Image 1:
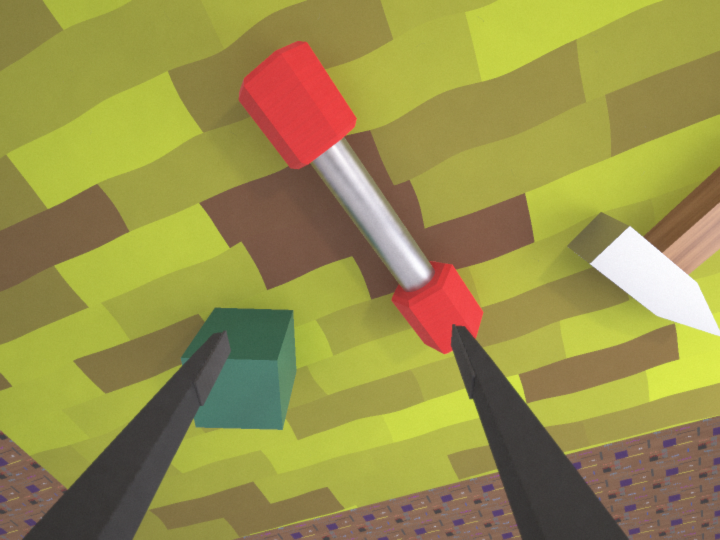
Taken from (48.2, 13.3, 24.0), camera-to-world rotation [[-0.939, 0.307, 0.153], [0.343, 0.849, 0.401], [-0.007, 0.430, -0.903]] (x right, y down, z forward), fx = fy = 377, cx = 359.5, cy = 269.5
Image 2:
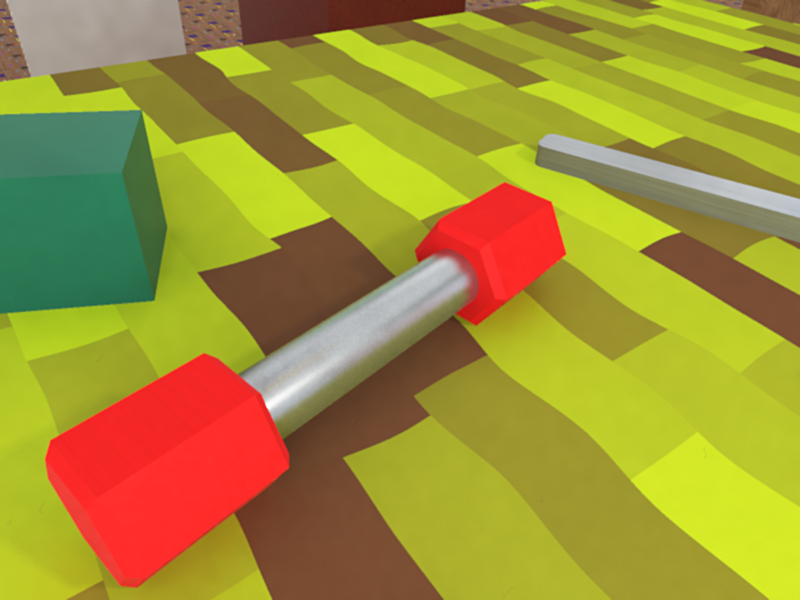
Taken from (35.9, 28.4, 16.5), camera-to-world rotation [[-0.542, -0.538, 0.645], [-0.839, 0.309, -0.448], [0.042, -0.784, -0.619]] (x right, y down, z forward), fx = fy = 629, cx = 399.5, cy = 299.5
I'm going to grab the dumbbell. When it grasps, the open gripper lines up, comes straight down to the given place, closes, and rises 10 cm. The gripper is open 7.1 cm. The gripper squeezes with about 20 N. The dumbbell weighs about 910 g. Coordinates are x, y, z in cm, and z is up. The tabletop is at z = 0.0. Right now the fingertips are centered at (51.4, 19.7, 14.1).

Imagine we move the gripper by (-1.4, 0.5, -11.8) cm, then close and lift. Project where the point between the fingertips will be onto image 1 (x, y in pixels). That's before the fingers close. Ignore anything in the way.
(375, 220)

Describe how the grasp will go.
It slips out of the fingers as they lift.
